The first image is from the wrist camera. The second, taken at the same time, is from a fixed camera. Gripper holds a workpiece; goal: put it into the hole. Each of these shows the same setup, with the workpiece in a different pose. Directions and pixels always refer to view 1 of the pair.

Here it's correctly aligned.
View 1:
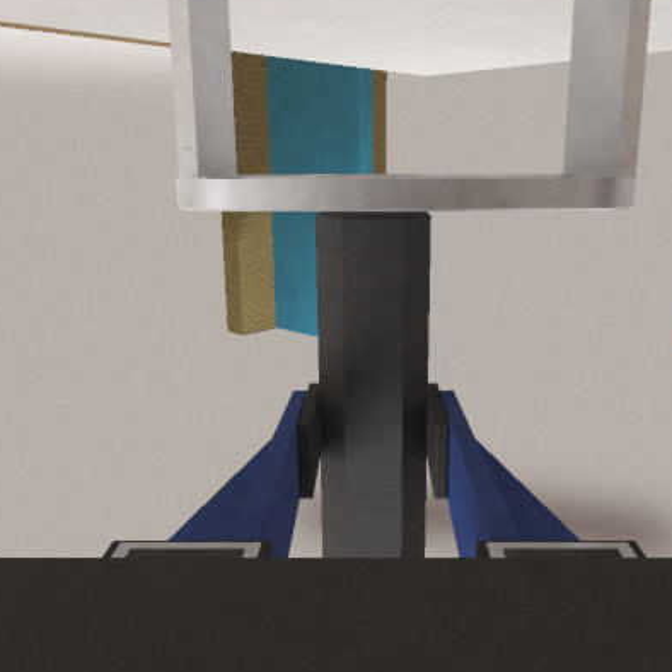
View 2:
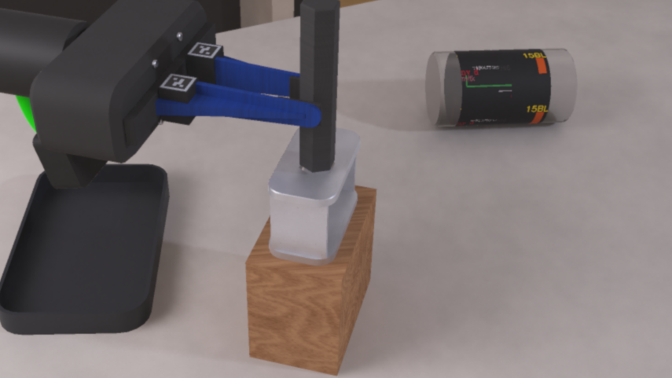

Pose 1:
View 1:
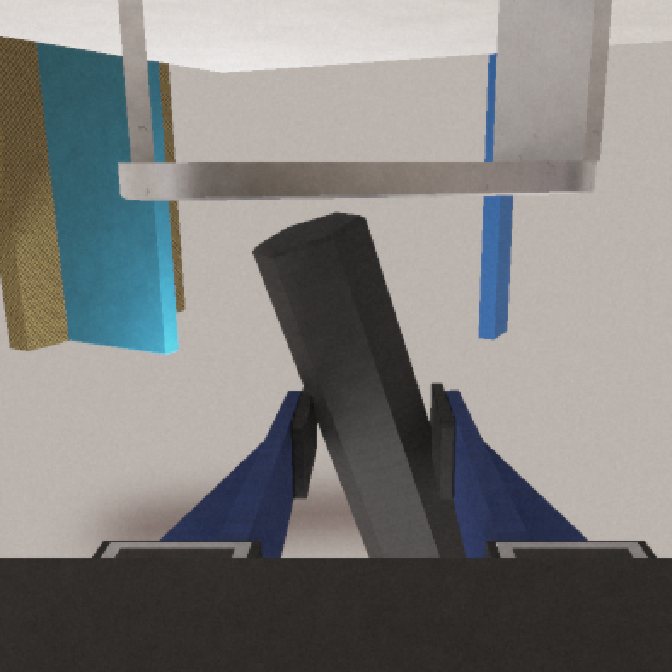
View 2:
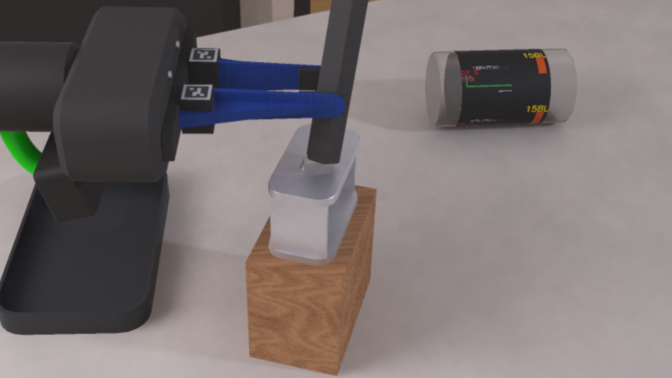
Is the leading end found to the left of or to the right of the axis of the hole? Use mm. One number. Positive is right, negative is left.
-3.0
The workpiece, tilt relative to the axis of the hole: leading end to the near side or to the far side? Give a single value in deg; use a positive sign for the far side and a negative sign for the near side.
-7
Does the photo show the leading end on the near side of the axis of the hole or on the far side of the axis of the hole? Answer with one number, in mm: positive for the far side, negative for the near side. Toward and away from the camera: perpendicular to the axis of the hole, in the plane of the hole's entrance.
3.3
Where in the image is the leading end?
(306, 231)
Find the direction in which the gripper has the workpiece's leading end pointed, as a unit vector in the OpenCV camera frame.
[-0.29, -0.88, -0.38]

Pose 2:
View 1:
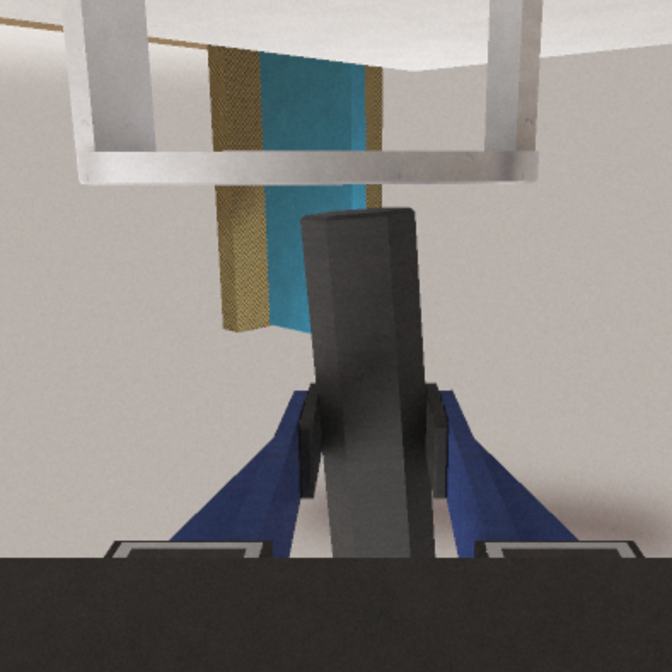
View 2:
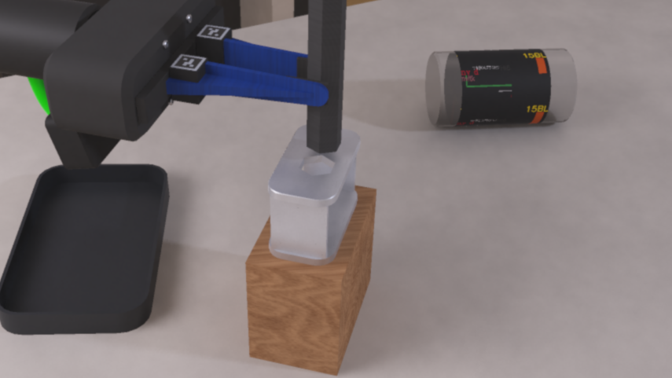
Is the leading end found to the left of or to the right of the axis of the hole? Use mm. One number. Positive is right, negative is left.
12.9
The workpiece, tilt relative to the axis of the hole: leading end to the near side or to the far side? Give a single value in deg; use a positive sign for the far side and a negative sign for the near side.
1
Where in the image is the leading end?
(357, 211)
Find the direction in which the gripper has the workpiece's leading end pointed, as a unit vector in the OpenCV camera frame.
[-0.07, -0.97, -0.24]

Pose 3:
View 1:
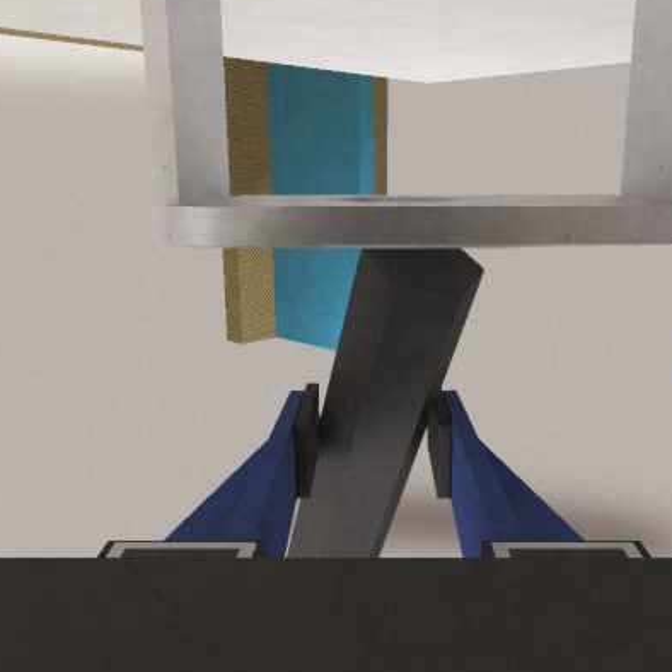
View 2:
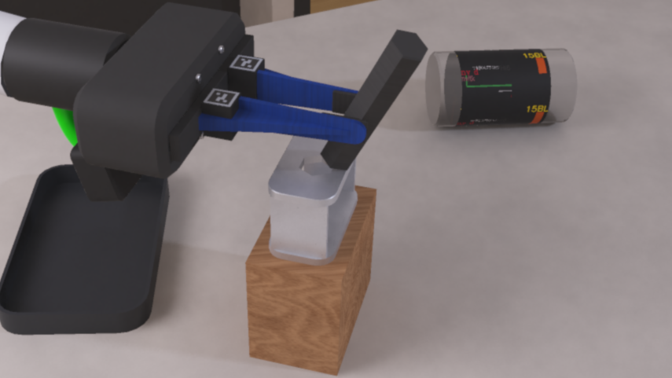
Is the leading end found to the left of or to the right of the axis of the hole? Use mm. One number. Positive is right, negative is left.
4.7
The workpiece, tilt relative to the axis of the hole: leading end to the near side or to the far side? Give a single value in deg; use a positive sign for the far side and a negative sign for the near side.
-23
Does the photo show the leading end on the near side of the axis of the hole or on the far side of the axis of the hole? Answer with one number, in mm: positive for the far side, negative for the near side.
10.5
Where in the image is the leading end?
(424, 256)
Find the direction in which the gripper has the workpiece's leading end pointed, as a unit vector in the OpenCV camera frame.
[0.21, -0.77, -0.61]

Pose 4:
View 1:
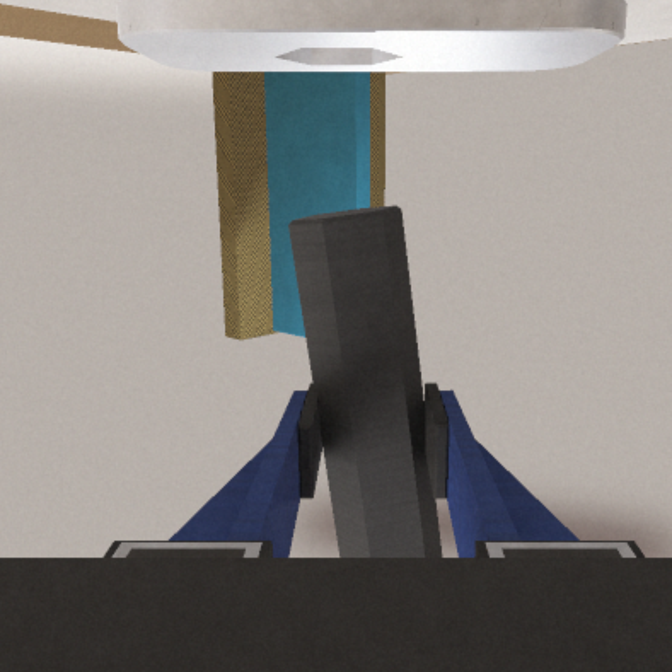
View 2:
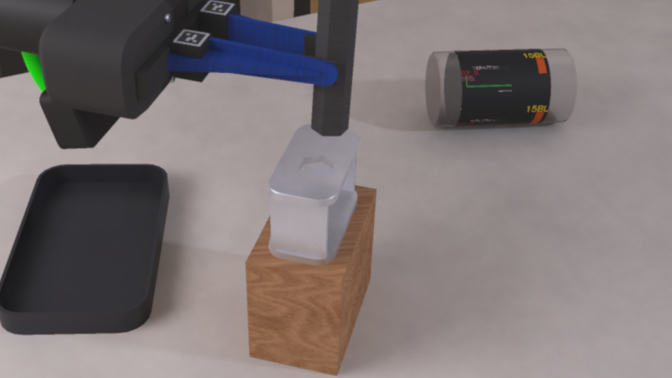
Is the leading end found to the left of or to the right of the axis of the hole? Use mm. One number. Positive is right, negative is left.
0.7
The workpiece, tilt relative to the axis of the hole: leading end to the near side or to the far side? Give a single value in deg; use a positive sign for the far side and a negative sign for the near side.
0
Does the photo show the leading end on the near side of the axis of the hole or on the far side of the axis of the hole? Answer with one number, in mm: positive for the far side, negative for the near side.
6.7
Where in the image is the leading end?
(345, 212)
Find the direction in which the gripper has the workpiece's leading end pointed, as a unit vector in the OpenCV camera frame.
[-0.13, -0.96, -0.24]
